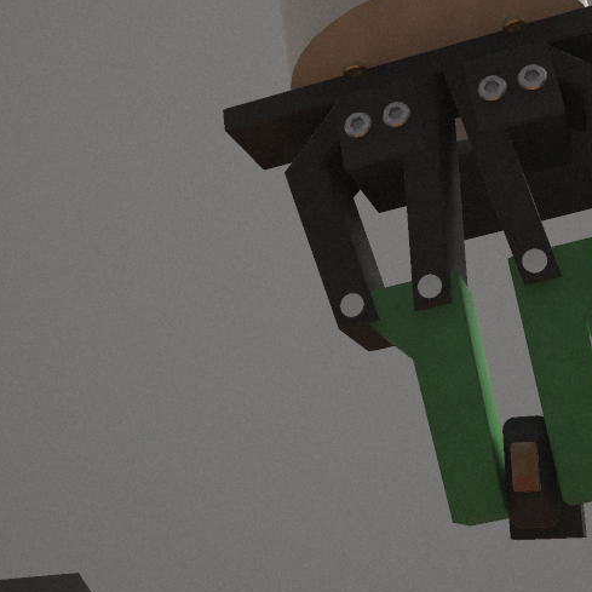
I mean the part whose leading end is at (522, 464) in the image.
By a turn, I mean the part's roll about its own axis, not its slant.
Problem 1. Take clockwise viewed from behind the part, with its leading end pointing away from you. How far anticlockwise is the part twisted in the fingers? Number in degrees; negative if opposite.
+8
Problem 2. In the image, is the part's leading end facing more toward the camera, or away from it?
toward
